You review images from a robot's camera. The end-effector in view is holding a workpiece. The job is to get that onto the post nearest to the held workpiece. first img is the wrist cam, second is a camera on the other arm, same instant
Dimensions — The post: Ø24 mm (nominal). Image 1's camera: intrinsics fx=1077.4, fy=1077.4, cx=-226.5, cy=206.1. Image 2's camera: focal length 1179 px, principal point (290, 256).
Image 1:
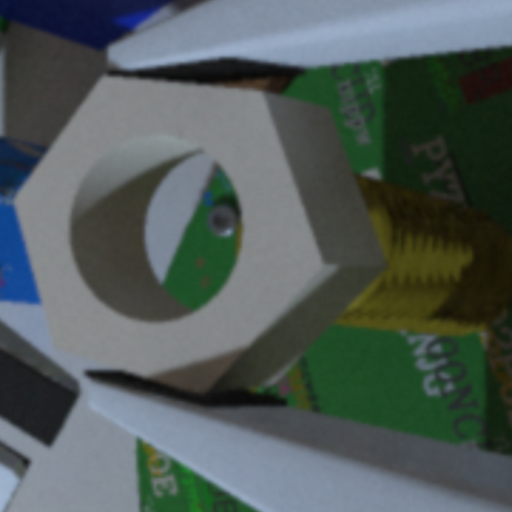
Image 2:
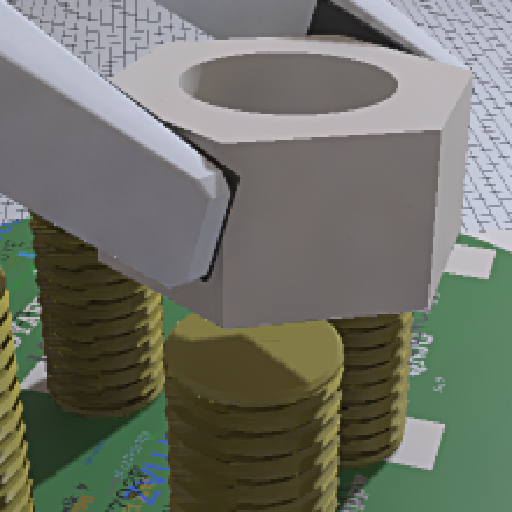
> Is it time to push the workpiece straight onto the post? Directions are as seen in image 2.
No. Tilt the workpiece's tail end 5 degrees toward the camera, pivoting on its leading end. Shift the workpiece 4 mm left and 3 mm away from the camera. Then push it straight on.
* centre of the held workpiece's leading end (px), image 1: (223, 232)
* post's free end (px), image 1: (307, 241)
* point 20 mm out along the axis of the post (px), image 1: (239, 228)
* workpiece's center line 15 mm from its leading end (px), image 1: (171, 229)
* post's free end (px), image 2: (253, 343)
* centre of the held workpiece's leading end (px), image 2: (285, 246)
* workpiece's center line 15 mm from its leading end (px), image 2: (287, 126)
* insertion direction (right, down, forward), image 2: [-0.02, 0.87, 0.50]
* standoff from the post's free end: 16 mm
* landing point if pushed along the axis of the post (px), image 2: (283, 354)
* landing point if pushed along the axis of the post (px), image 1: (276, 242)
